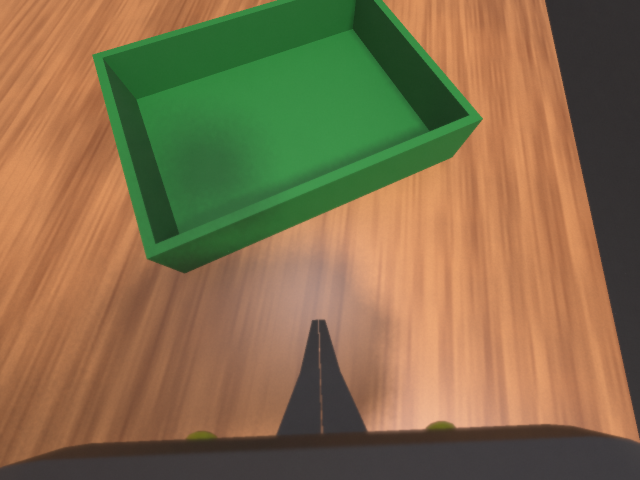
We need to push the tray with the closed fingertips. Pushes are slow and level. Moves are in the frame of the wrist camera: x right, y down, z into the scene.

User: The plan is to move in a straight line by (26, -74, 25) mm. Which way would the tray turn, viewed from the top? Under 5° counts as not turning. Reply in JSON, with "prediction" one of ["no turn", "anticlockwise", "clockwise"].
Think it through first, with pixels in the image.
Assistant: The push goes from (318, 323) to (374, 145).
In the image, it goes mostly up.
The center of mass is at (283, 116). Projected to the push's height, it's at (282, 109).
The push's line passes right of the center of mass.
Pushing up, right of the center of mass, turns it counterclockwise.
Answer: {"prediction": "anticlockwise"}
